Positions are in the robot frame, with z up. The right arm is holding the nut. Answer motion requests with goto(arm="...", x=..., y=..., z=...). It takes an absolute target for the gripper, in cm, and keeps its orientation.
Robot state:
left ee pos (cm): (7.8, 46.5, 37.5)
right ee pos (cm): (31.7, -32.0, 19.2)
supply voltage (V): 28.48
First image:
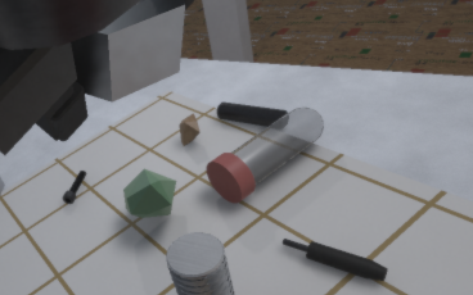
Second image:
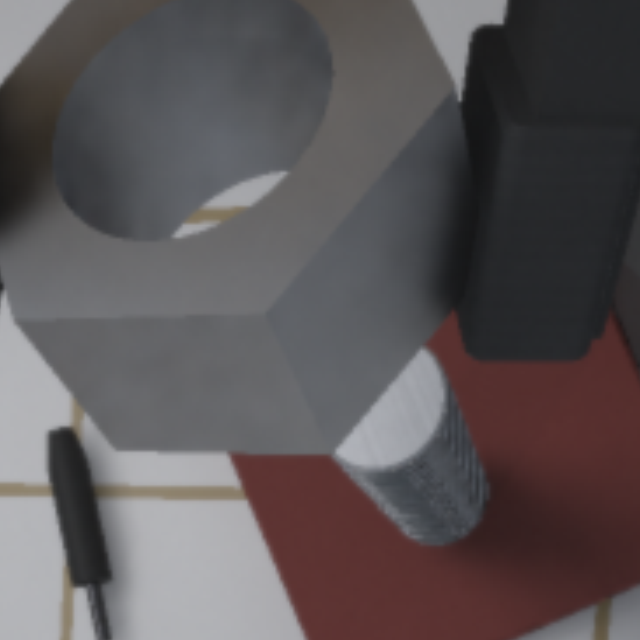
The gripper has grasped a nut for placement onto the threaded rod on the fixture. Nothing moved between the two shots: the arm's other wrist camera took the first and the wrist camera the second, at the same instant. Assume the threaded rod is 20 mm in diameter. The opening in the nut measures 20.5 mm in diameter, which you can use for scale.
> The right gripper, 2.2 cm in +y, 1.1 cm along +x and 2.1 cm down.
goto(arm="right", x=32.8, y=-29.8, z=17.1)
